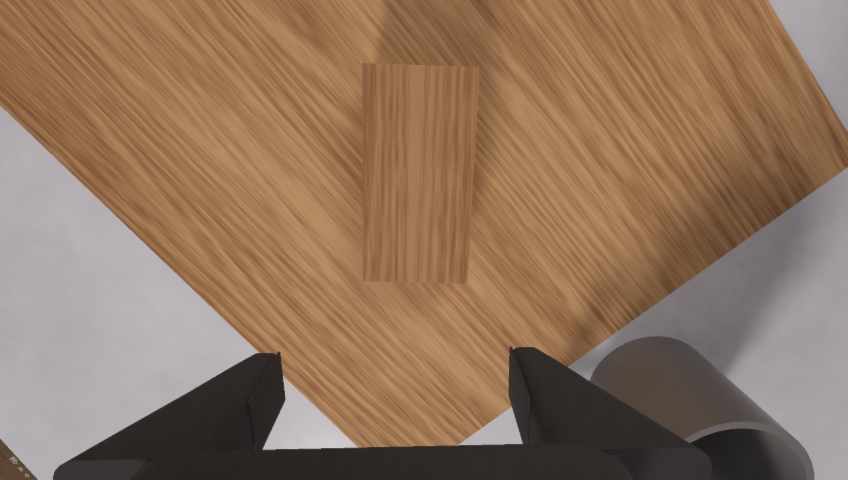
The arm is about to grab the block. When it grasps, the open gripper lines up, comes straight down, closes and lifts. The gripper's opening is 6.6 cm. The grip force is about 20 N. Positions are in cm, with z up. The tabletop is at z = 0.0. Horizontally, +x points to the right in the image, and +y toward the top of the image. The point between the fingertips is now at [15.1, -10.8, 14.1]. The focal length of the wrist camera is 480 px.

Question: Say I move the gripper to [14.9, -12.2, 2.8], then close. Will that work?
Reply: No

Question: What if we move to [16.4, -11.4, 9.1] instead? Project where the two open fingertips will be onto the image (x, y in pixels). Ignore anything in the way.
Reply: [352, 320] and [518, 316]

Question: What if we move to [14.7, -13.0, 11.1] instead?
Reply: [299, 384] and [480, 380]

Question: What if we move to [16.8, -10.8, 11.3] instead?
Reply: [354, 331] and [543, 327]
